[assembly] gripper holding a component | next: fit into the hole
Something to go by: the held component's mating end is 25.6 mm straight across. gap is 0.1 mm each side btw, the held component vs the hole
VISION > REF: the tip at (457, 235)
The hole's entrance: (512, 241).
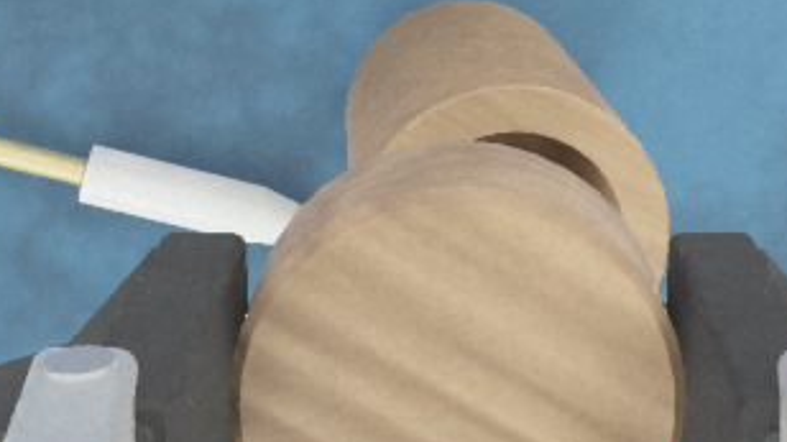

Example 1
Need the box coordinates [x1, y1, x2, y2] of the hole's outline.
[400, 132, 624, 347]
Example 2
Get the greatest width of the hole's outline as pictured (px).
227
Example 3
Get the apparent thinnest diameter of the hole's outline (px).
213
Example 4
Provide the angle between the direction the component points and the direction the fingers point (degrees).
0
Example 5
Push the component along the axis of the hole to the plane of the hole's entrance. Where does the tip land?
(449, 205)
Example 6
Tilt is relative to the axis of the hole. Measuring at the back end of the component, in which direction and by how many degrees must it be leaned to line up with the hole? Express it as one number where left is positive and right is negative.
-5°
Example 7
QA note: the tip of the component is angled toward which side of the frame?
Right
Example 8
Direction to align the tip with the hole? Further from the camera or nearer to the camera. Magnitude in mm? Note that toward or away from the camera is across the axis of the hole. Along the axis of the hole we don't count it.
6.5 mm further
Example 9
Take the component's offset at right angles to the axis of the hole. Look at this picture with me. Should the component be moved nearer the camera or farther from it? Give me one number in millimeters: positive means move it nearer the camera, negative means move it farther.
-6.5 mm
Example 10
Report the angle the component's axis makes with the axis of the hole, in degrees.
5
